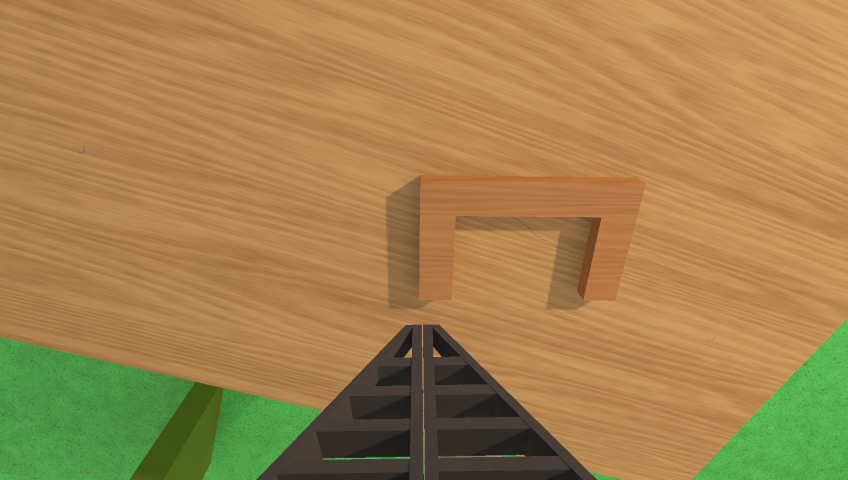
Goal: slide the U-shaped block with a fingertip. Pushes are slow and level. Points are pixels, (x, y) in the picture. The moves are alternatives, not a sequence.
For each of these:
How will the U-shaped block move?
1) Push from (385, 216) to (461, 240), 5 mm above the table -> It slides, and turns counterclockwise by about 10° (seen from above).
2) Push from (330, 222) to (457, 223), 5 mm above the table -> It slides along with almost no turn.
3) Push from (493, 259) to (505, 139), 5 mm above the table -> It slides, and turns clockwise by about 20° (seen from above).
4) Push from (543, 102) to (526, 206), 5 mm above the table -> It slides along with almost no turn.
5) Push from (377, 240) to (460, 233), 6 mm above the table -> It slides along with almost no turn.
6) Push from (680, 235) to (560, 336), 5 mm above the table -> It slides, and turns clockwise by about 20° (seen from above).
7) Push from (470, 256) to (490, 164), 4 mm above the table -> It slides, and turns clockwise by about 20° (seen from above).
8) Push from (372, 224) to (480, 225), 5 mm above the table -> It slides along with almost no turn.
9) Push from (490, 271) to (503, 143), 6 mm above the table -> It slides, and turns clockwise by about 20° (seen from above).
